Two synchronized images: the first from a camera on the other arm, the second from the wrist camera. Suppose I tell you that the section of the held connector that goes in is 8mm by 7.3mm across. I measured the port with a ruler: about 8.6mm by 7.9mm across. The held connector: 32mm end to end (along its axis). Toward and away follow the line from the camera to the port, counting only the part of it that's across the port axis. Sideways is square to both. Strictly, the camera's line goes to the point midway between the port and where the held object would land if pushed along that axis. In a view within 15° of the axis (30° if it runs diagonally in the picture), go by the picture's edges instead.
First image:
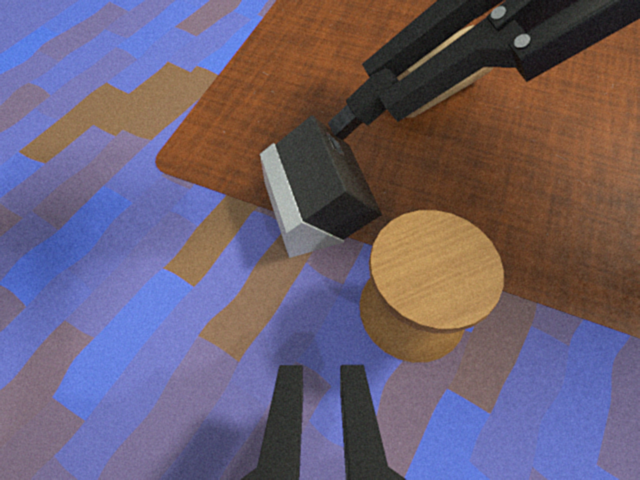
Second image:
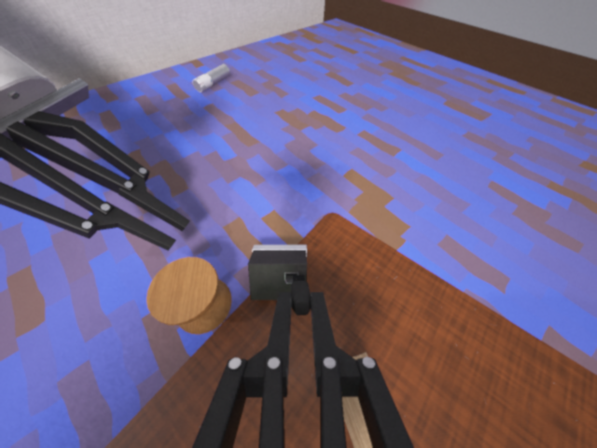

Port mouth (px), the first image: (335, 144)
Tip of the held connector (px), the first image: (335, 132)
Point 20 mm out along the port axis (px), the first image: (374, 115)
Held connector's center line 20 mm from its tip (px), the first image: (371, 99)
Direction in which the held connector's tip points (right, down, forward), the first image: [-0.70, 0.57, 0.42]
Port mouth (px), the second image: (291, 277)
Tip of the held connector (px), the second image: (298, 279)
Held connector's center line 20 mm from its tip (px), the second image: (300, 296)
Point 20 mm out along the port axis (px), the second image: (290, 295)
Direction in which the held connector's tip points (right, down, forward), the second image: [-0.06, -0.26, 0.96]
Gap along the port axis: 2 mm
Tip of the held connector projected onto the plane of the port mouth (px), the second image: (298, 277)
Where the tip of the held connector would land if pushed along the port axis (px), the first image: (331, 136)
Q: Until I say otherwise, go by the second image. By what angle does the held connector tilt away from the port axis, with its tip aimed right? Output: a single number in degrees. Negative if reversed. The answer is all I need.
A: -3
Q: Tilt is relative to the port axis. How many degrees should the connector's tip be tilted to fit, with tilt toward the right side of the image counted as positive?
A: 3°
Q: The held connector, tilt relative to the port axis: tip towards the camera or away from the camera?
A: Away
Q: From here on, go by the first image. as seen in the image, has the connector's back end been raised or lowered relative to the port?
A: it's been raised.
